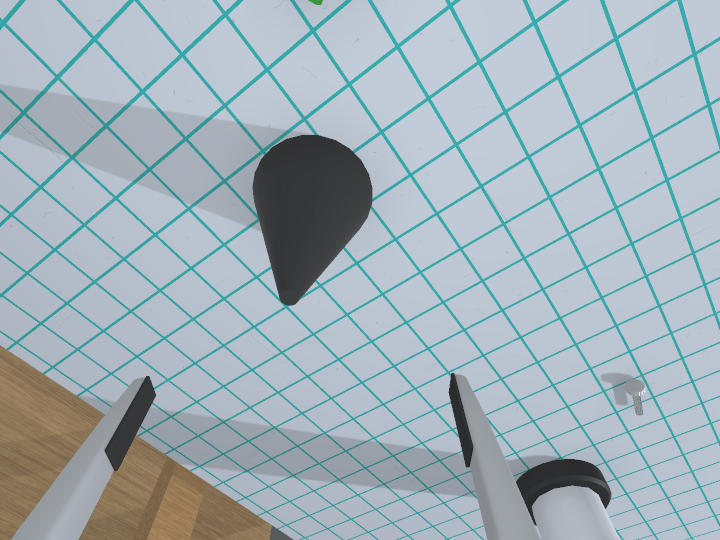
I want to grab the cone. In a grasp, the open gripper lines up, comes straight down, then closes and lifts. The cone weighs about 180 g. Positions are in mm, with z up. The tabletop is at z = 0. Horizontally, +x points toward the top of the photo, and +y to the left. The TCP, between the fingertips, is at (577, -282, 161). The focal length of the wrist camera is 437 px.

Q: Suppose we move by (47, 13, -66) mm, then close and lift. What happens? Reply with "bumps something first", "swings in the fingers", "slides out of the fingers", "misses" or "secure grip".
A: misses

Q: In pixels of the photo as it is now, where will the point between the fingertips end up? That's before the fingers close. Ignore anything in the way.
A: (279, 179)

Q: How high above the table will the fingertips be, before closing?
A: 96 mm

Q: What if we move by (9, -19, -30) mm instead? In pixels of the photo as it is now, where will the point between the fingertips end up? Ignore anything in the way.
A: (358, 308)

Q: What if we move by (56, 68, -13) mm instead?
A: (54, 210)

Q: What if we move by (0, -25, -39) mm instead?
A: (374, 312)

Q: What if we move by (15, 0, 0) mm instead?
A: (297, 348)

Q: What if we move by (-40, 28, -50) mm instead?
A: (259, 365)

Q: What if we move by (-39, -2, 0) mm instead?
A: (313, 458)

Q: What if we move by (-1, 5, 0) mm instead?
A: (287, 385)
